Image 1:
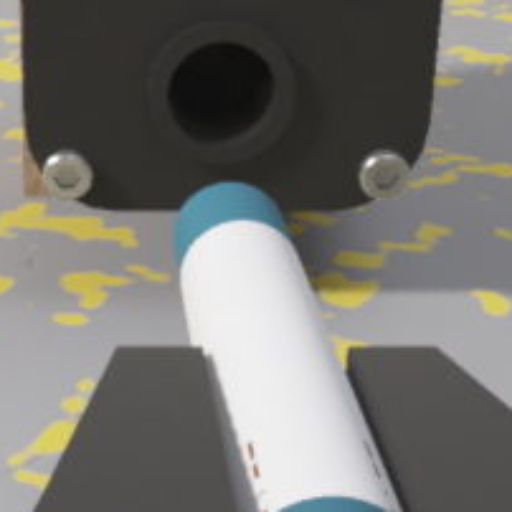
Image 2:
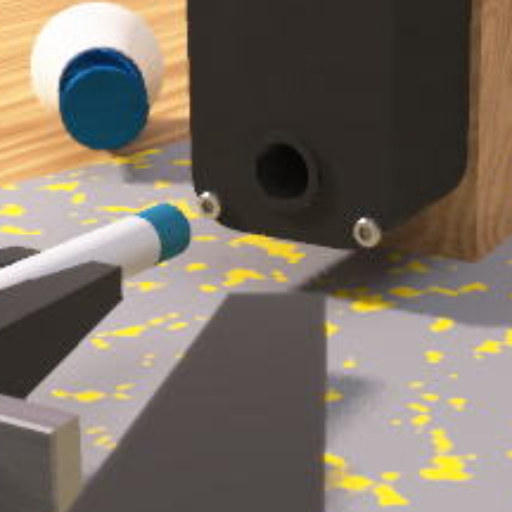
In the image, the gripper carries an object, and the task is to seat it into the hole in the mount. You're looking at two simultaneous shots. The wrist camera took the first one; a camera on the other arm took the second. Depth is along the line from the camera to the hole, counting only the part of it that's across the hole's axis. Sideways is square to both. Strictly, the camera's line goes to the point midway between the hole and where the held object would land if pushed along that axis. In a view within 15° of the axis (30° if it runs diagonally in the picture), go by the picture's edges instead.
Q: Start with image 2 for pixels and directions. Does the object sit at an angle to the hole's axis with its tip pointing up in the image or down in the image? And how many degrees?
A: 1.9 deg down

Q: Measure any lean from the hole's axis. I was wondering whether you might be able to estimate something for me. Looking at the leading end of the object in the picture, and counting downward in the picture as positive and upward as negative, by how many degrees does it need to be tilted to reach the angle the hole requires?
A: -1.9°

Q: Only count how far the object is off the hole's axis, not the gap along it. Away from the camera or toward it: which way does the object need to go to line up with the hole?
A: toward

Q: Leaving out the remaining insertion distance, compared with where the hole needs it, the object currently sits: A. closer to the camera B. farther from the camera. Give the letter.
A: B

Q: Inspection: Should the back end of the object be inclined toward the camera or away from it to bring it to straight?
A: The back end should be inclined 1.9° away from the camera.
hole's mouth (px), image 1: (222, 95)
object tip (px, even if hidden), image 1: (227, 230)
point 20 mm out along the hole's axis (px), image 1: (237, 148)
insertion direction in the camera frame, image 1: [0.00, -0.39, 0.92]
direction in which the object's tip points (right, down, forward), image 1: [-0.01, -0.35, 0.94]
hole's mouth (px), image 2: (281, 172)
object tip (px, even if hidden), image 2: (172, 228)
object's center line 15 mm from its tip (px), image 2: (129, 246)
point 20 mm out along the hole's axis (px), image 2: (234, 196)
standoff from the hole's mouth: 39.5 mm
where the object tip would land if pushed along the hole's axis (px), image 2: (271, 177)
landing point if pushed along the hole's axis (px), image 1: (200, 107)

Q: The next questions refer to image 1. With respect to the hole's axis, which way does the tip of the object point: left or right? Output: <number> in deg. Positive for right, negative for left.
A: -1.3

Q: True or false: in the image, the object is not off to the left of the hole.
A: False
